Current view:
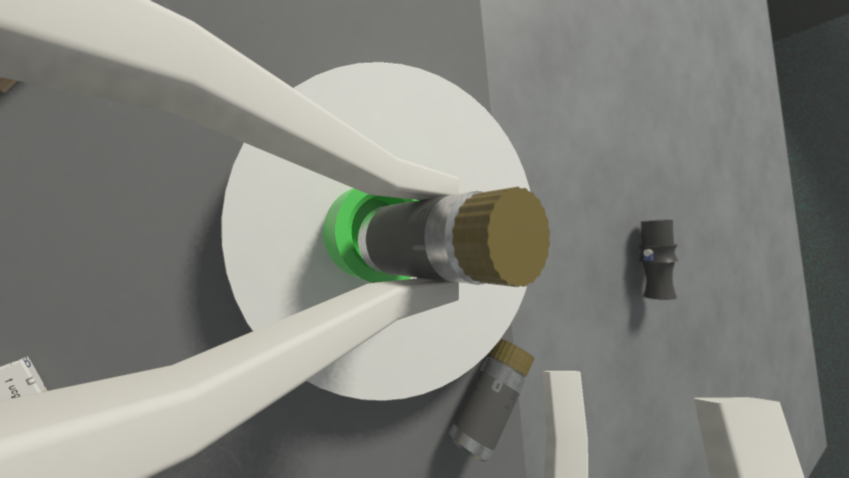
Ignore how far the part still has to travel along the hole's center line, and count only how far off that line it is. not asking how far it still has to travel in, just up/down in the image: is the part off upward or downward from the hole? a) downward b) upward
a

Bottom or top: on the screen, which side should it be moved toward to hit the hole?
top

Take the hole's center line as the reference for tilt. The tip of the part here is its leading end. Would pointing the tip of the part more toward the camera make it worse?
Yes

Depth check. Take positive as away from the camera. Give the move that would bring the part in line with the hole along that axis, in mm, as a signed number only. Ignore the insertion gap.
+3.5
